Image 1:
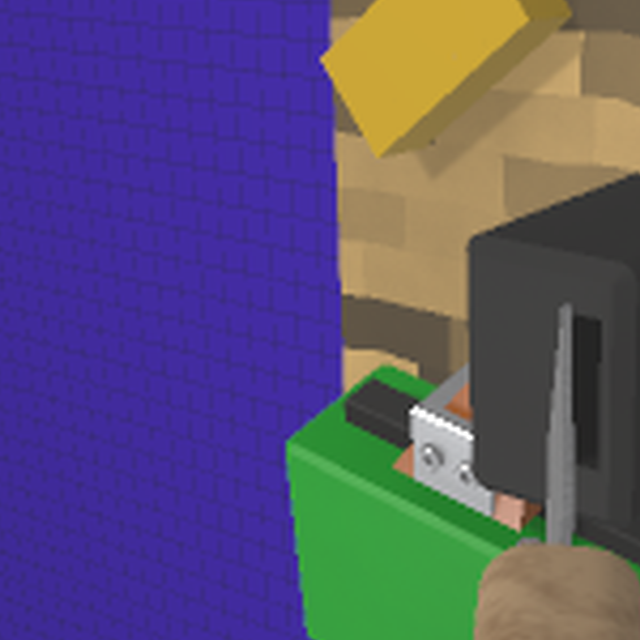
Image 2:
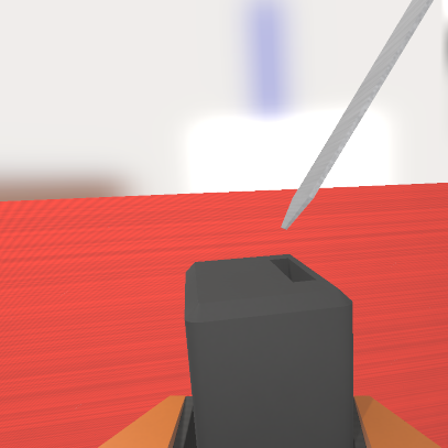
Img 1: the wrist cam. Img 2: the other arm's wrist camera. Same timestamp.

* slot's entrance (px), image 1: [586, 393]
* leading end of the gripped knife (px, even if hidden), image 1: [559, 354]
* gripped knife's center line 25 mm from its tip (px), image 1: [559, 427]
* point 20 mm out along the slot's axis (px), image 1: [498, 441]
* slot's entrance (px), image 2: [290, 268]
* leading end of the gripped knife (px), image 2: [283, 228]
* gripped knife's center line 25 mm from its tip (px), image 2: [341, 133]
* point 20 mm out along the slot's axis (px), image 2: [286, 172]
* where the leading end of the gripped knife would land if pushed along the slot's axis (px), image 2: [284, 260]
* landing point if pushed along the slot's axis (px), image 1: [591, 337]
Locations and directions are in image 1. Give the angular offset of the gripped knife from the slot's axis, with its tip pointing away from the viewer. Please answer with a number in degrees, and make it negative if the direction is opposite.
30
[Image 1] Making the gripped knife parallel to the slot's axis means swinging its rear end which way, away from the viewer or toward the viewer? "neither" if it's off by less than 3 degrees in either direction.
away
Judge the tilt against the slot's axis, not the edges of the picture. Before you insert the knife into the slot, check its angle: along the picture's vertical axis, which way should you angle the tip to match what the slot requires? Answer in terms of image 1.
Down
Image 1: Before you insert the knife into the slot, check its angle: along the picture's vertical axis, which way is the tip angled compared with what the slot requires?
Up
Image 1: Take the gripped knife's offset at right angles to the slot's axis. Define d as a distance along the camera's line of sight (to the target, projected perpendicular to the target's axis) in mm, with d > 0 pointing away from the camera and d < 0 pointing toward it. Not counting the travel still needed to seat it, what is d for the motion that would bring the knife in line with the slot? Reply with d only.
5.4
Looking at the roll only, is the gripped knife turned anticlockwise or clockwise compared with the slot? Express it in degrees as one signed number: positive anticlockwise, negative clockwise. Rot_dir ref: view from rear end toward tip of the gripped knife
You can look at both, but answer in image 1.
-5
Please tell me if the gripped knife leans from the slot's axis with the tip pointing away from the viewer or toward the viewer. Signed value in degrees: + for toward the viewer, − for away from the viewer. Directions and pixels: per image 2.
10
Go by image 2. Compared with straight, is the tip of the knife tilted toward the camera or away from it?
The tip is tilted 10° toward the camera.
